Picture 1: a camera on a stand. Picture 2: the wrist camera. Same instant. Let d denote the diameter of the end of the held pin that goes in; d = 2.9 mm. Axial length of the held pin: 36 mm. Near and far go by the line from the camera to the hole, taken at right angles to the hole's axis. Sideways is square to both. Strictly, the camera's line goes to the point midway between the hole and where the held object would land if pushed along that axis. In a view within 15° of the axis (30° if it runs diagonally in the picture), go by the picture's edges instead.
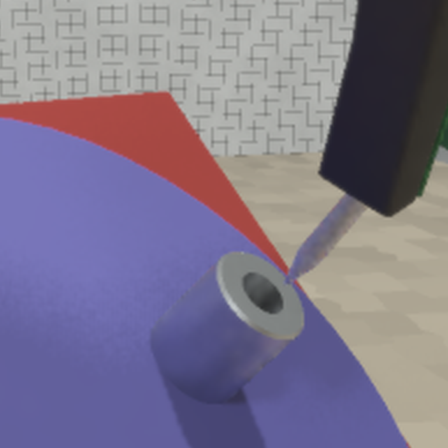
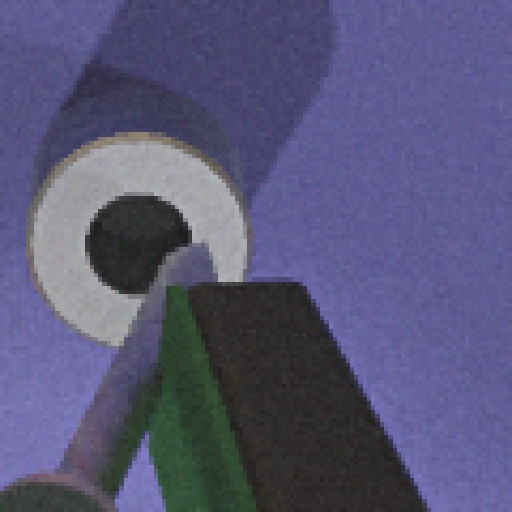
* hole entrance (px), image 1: [263, 293]
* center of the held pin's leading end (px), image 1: [284, 284]
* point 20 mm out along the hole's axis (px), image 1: [375, 183]
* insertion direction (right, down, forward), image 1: [-0.63, 0.62, 0.46]
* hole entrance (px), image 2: [139, 245]
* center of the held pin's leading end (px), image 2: [203, 245]
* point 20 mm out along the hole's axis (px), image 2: [143, 353]
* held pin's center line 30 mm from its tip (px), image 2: [81, 493]
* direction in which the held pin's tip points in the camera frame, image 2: [0.33, -0.26, 0.91]
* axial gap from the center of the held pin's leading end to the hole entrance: 5 mm
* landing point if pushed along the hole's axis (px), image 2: [200, 221]
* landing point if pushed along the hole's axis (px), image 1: [257, 311]
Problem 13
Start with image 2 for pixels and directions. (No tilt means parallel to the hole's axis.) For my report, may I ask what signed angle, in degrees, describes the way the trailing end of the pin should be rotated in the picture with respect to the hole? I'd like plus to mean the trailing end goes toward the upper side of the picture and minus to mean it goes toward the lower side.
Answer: +7°
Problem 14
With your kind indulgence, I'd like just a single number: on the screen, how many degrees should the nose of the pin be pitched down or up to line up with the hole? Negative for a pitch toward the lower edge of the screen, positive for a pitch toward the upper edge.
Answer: -7°
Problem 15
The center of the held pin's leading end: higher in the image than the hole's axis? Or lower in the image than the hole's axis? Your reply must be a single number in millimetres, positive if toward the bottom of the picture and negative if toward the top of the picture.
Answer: -1
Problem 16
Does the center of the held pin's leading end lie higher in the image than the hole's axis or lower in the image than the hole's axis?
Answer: higher
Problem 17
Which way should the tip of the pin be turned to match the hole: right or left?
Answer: Left
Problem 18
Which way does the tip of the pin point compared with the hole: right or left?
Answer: Right
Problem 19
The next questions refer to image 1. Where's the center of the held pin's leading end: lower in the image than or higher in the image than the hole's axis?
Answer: lower
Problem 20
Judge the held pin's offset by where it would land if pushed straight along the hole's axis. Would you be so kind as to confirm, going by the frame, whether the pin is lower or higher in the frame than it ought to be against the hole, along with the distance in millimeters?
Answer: Lower, 1 mm
